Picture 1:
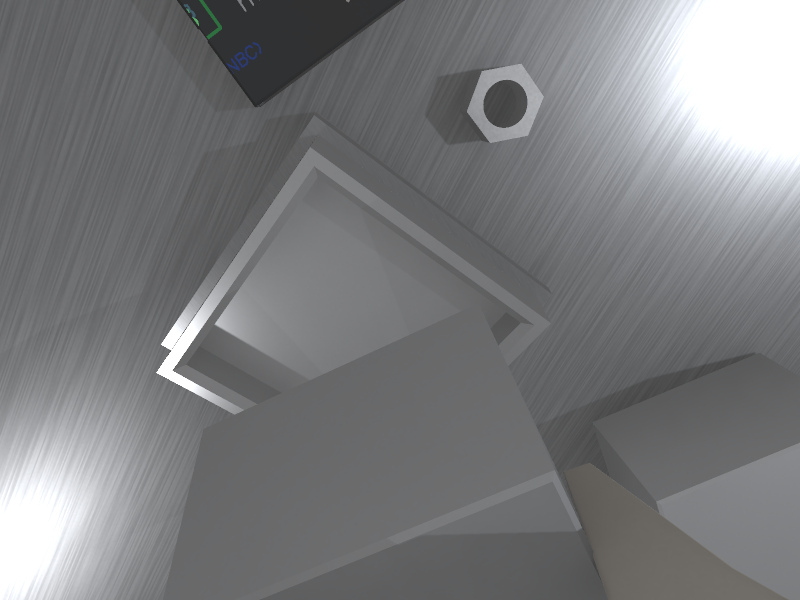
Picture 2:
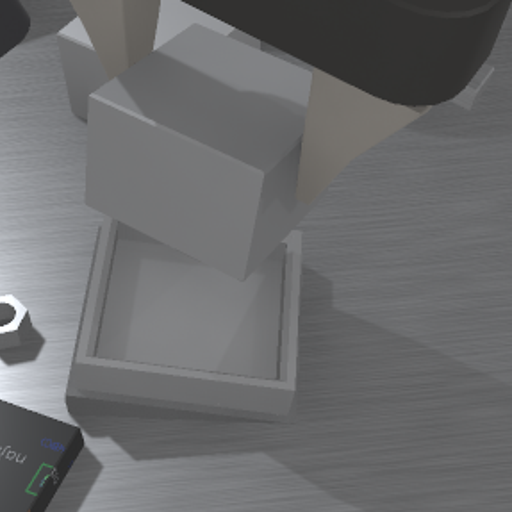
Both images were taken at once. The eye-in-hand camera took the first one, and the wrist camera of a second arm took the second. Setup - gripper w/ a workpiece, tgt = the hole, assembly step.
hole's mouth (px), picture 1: [350, 348]
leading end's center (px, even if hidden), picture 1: [400, 456]
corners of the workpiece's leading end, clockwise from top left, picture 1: [210, 426], [474, 306], [558, 480], [346, 565]
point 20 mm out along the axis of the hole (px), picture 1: [345, 399]
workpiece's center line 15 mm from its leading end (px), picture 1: [411, 519]
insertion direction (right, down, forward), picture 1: [-0.02, -0.45, 0.89]
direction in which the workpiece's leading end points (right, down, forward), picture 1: [-0.13, -0.53, 0.84]
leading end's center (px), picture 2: [209, 200]
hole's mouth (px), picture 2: [195, 292]
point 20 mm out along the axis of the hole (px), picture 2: [201, 250]
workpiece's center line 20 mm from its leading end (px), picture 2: [218, 145]
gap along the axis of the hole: 26.9 mm
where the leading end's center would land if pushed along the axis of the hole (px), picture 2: [201, 259]
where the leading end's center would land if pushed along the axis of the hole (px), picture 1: [398, 380]
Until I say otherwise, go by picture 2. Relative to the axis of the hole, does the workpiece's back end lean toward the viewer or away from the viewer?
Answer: away
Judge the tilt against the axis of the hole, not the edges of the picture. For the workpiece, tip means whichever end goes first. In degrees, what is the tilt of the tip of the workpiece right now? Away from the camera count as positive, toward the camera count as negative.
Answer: -8°
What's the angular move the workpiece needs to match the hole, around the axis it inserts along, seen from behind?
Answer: 27 degrees counterclockwise
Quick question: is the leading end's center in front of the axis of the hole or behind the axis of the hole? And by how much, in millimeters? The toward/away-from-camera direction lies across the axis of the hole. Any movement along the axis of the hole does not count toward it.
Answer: 14.8 mm behind
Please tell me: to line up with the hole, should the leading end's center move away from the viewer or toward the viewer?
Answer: toward
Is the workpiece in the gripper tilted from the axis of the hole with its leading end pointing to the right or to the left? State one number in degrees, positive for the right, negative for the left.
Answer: -1
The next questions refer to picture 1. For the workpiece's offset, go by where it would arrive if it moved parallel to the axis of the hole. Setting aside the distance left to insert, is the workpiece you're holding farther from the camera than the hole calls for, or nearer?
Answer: Farther
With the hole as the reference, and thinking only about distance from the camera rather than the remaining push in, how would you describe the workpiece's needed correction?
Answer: Closer to the camera
